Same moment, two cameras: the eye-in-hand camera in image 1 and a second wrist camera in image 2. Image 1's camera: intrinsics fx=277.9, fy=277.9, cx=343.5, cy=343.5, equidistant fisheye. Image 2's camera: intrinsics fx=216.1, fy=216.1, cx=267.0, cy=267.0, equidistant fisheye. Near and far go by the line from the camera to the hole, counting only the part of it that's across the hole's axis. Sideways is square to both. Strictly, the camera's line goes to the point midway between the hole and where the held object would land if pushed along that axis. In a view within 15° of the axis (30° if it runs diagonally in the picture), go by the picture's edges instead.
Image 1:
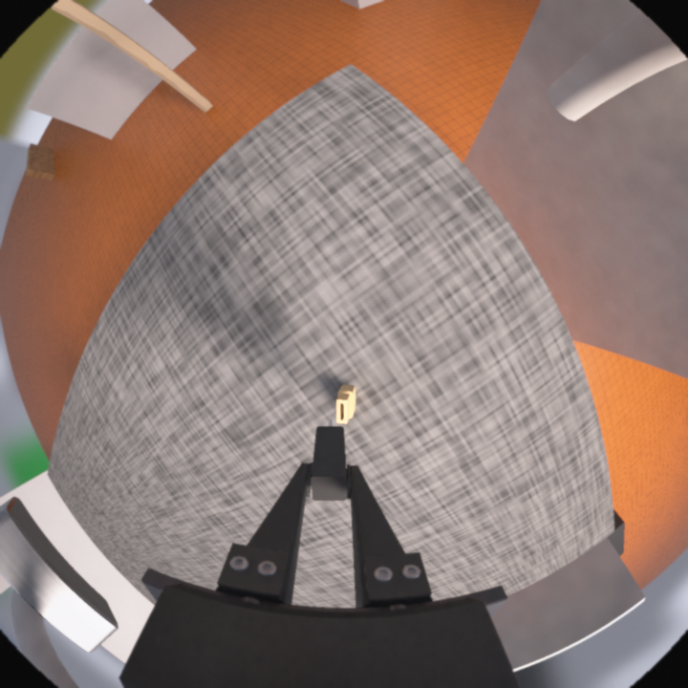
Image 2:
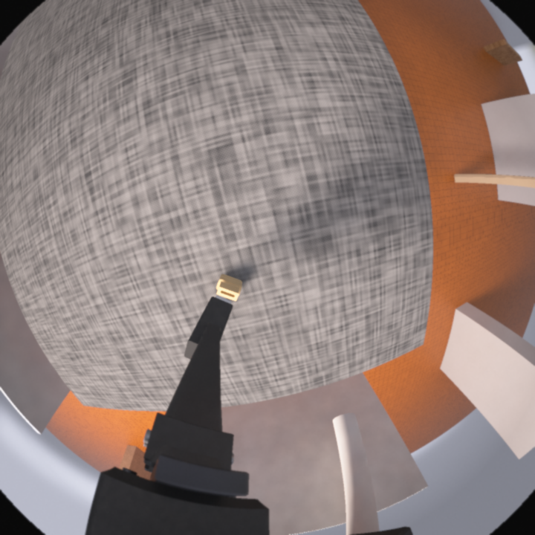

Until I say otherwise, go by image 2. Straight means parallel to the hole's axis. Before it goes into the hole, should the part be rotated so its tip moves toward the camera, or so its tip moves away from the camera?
It should be rotated so its tip moves away from the camera.
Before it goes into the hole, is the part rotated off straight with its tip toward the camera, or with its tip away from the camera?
It's rotated with its tip toward the camera.
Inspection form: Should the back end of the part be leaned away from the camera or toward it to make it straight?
The back end should be leaned 11° toward the camera.
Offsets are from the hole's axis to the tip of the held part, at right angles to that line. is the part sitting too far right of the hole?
no
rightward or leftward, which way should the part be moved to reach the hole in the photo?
rightward
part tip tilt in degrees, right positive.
7
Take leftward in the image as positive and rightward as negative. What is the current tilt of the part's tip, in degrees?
-7°
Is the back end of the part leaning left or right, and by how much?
Left, 7°
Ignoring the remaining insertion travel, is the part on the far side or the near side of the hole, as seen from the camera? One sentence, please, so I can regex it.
It is on the near side.
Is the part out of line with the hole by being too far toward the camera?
Yes
